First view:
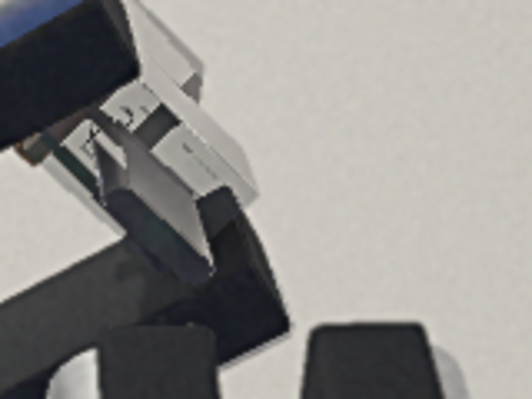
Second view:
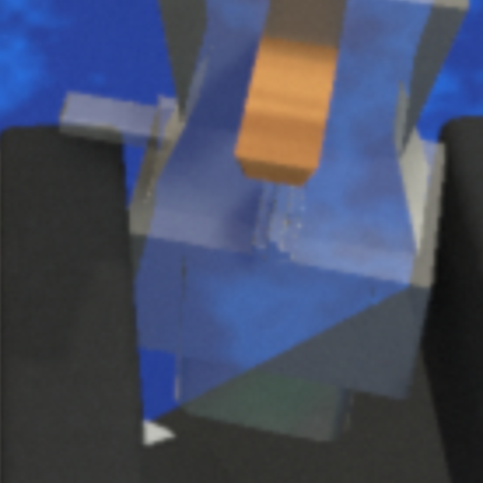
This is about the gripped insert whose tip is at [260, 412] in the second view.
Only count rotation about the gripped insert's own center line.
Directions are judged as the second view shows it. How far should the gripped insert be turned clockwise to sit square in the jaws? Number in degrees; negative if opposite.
-15
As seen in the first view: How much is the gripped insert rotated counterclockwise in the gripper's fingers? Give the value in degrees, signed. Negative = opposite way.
15
